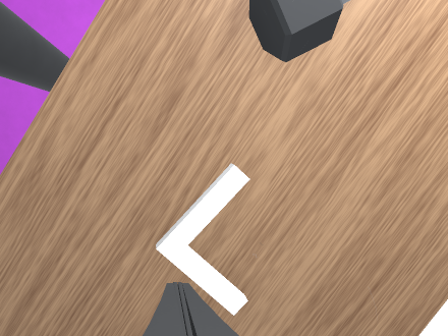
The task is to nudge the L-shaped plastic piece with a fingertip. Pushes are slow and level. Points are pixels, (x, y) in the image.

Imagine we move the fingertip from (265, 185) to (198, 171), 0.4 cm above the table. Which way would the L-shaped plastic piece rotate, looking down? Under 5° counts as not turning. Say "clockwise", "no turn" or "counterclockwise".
counterclockwise
